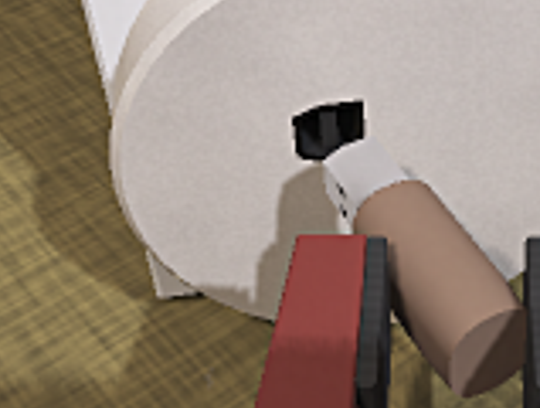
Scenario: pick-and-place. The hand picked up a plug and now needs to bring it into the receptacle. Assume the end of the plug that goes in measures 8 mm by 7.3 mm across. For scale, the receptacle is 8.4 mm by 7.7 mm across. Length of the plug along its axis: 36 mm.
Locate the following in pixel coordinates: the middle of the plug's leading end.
(348, 166)

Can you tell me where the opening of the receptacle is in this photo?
(329, 133)

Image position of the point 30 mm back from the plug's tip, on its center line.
(465, 319)

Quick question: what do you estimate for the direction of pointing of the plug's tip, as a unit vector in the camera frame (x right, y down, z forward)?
[-0.50, -0.55, 0.66]

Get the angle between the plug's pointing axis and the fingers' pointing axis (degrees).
30°

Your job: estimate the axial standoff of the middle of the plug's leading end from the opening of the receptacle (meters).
0.008 m

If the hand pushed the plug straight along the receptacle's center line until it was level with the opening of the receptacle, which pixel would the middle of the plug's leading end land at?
(342, 126)

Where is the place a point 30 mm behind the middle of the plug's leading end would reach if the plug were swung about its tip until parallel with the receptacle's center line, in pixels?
(378, 344)

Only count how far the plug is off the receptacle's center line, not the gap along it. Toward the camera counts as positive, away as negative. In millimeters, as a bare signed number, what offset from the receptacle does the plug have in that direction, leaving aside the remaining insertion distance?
1

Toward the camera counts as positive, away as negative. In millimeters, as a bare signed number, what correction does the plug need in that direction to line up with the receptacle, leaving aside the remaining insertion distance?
-1

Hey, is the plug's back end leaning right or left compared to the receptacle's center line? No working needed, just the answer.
right

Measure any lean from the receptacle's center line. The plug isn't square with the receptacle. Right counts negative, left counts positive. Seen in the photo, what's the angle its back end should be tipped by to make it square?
20°

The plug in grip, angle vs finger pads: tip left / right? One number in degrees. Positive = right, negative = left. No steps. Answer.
-30
